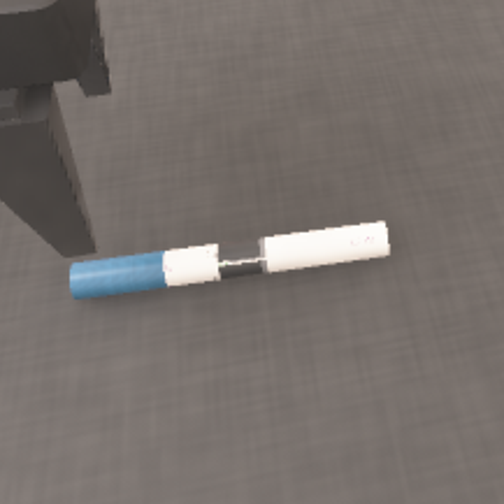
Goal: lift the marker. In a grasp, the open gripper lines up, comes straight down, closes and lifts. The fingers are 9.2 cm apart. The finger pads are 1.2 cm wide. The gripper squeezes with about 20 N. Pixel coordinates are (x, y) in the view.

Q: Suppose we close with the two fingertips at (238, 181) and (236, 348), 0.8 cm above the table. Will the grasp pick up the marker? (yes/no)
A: yes
